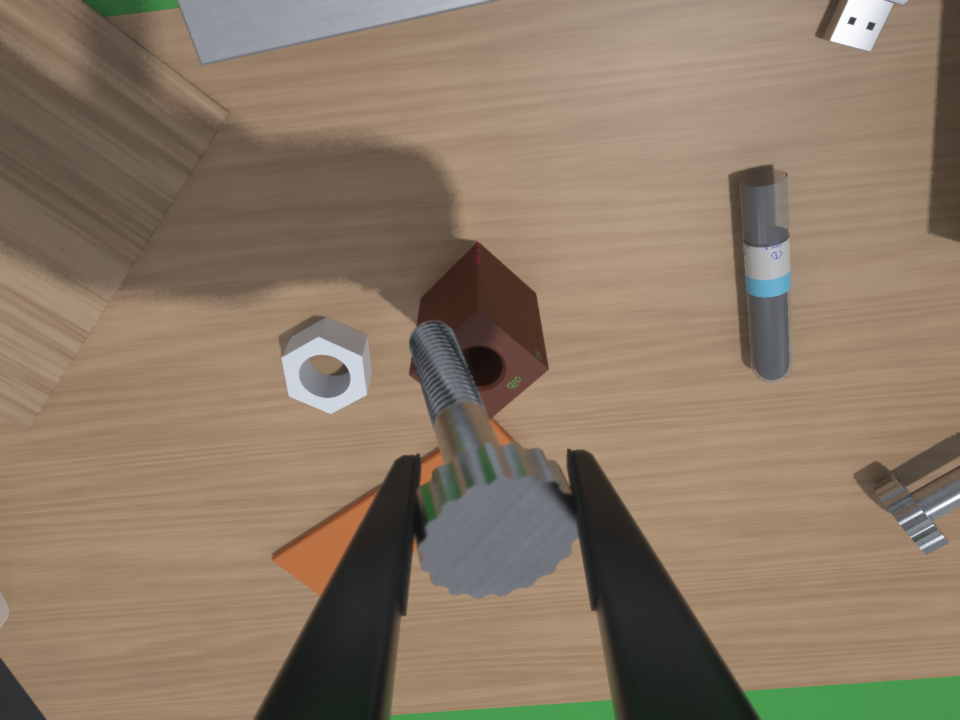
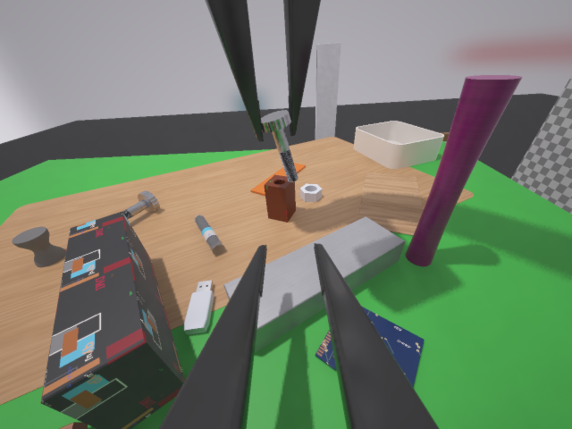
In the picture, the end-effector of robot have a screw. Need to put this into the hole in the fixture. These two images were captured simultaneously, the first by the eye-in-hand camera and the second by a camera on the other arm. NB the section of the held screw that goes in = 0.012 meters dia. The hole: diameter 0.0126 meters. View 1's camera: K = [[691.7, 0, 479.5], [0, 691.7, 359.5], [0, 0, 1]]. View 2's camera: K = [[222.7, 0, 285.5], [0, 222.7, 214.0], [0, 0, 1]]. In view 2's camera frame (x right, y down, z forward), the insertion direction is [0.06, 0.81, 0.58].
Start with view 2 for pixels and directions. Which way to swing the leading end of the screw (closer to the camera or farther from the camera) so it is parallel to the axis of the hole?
Closer
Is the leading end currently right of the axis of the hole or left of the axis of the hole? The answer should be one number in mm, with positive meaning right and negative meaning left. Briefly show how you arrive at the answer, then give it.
Leading end at (293, 179), hole at (279, 181)
Gap along the axis ≈ 5.3 mm
Pushed straight in, it lands at (293, 183)
Its miss has a component of 13.5 px right
Scale that way ≈ 0.9 px/mm
Offset = 13.5 / 0.9 = 15.0 mm
Final answer: +15.0
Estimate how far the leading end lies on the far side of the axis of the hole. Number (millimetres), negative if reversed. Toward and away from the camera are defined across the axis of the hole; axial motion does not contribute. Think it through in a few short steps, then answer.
View 2: leading end at (293, 179), hole at (279, 181)
View 1: leading end at (431, 340), hole at (479, 368)
Let g be the gap along the axis, d the offset away from view 2's camera, and s the offset to the right in view 2
s ≈ 15.1 mm
In view 2 it looks 1.1 mm out along the axis: 0.89 g + 0.46 d - 0.02 s = 1.1
In view 1 it looks -7.3 mm out along the axis: 0.53 g + 0.8 d - 0.27 s = -7.3
Solving: g = 5.6 mm, d = -7.7 mm
Final answer: -7.7
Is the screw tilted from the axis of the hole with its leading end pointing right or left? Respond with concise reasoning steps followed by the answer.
Leading end at (293, 179)
50 mm back along its center line: (279, 135)
If it were straight, that would be at (291, 132)
The difference has a component of 11.9 px left
At about 1.05 px/mm, that's 11.9 / 1.05 = 11.3 mm
Its back end leans asin(11.3 / 50) = 13° that way, so its leading end points right
Final answer: Right
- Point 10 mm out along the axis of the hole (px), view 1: (479, 389)
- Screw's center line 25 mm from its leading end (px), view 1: (451, 396)
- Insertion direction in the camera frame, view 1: [0.00, -0.52, 0.85]
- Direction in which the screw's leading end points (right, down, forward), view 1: [-0.23, -0.52, 0.82]
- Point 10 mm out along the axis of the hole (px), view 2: (279, 173)
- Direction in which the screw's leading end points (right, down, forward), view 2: [0.28, 0.74, 0.61]
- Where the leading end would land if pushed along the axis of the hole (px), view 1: (432, 329)
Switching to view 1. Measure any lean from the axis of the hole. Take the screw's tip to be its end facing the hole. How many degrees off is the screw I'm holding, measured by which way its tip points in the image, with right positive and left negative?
-13°
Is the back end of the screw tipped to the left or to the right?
right
